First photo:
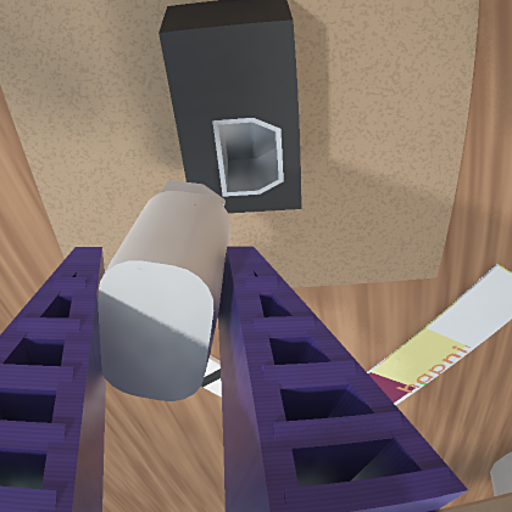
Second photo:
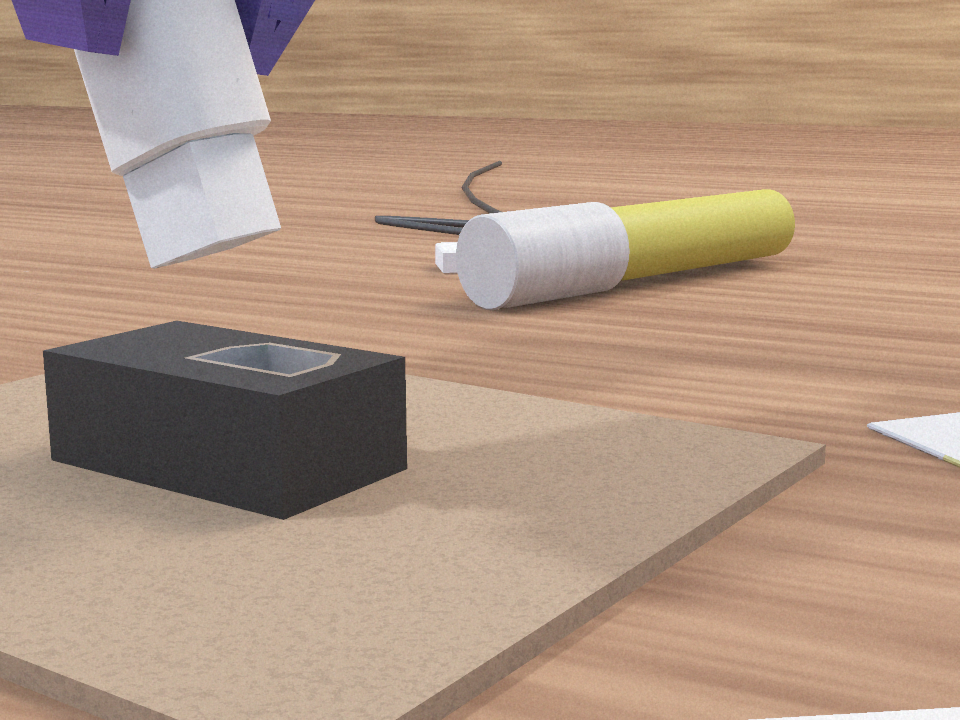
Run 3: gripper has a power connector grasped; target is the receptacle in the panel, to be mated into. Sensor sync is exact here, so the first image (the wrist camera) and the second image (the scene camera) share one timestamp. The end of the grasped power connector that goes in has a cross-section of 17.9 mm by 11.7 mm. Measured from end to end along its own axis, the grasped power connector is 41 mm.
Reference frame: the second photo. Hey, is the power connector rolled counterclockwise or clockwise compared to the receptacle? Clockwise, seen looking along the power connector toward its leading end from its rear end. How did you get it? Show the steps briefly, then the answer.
Across its leading end, its midline runs from (184, 256) to (256, 239)
Matched to the receptacle, that would run from (189, 254) to (251, 241)
So it's rolled about 11° clockwise
Final answer: Clockwise
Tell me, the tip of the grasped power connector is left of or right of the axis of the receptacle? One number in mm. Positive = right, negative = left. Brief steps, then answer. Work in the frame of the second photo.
Leading end at (221, 247), receptacle at (271, 357)
Gap along the axis ≈ 17.9 mm
Pushed straight in, it lands at (227, 377)
Its miss has a component of 44.4 px left
Scale that way ≈ 7.18 px/mm
Offset = 44.4 / 7.18 = 6.2 mm
Final answer: -6.2
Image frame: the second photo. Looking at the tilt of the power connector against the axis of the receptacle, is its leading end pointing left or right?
Right
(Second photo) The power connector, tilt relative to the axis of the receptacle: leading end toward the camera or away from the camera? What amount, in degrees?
Toward, 12°
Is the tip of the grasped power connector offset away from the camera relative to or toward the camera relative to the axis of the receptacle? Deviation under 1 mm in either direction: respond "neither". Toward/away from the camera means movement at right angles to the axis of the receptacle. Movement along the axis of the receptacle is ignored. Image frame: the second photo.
Toward
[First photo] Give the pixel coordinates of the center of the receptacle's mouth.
(250, 158)
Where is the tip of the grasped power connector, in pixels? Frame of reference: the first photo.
(193, 224)
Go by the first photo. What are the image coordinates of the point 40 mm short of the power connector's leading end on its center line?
(153, 332)
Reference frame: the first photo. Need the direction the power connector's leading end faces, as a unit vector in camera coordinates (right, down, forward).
[0.23, -0.34, 0.91]
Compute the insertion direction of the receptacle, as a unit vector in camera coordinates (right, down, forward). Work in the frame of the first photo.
[0.15, -0.62, 0.77]
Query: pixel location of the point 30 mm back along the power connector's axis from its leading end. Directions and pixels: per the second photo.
(154, 30)
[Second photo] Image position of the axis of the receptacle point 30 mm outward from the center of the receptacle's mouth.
(262, 149)
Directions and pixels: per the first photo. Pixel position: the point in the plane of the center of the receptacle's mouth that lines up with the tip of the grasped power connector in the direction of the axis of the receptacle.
(199, 173)
